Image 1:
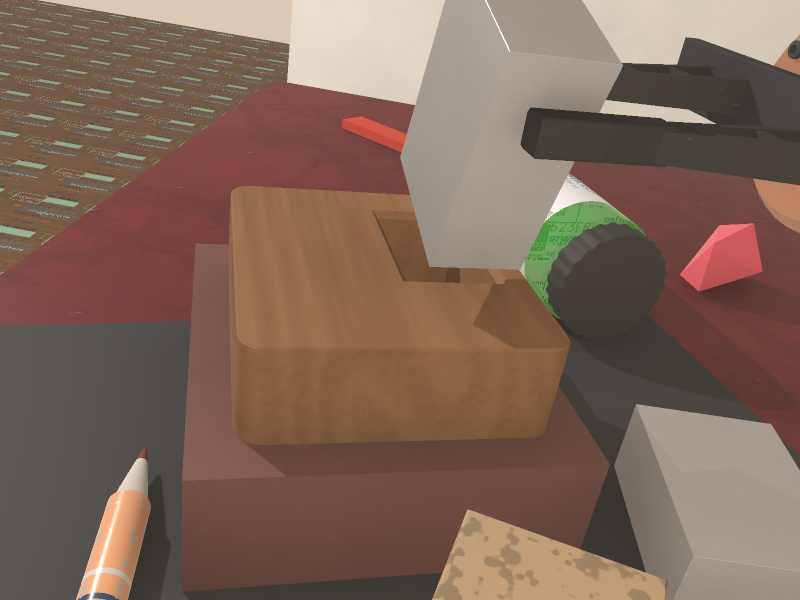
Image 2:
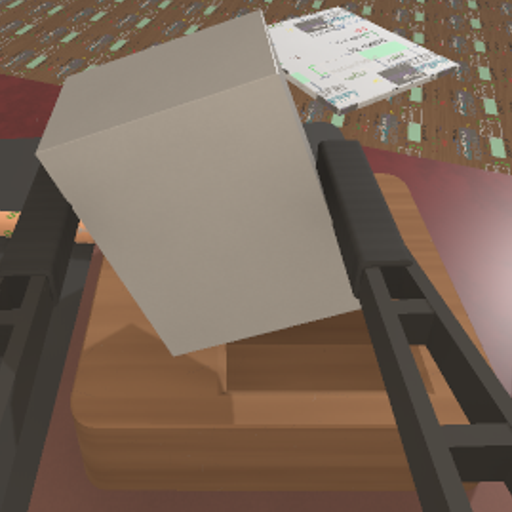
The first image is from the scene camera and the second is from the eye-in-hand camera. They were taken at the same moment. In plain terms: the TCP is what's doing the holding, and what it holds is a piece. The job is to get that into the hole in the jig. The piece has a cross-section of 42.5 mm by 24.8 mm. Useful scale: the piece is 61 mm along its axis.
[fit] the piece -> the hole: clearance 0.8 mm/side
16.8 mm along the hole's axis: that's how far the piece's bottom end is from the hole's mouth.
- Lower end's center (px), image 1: (457, 211)
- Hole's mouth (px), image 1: (435, 244)
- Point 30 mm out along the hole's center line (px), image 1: (452, 147)
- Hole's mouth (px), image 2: (315, 331)
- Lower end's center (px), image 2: (259, 283)
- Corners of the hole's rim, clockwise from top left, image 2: (224, 285), (389, 285), (423, 385), (226, 385)
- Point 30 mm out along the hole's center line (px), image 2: (326, 243)
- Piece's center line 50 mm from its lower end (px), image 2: (179, 120)
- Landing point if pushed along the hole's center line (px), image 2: (257, 329)
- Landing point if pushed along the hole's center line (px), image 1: (446, 266)
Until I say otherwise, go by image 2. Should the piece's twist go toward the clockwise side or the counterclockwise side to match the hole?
clockwise
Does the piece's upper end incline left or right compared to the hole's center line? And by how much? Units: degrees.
Left, 19°
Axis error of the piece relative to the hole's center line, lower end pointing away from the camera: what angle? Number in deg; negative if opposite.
6
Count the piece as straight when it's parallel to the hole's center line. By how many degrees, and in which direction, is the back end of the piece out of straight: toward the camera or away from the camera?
6°, toward the camera
